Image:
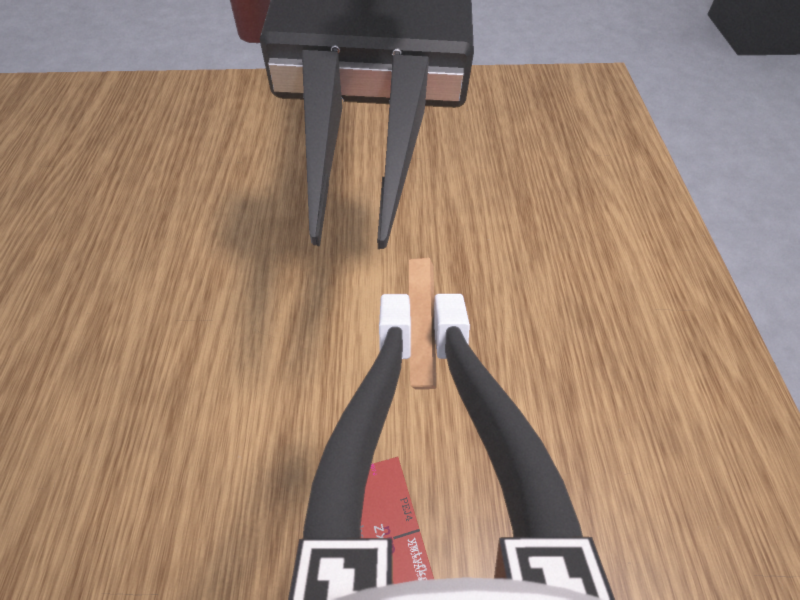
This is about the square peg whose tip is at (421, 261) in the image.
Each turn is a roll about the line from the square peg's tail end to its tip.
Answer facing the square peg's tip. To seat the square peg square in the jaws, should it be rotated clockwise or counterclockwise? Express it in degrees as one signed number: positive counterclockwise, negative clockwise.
13
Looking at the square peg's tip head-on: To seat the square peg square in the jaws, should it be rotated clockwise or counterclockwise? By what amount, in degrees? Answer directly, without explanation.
13° counterclockwise
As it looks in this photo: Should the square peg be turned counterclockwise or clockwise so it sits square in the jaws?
Clockwise
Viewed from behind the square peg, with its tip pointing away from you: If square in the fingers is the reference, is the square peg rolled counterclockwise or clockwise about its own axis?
Counterclockwise
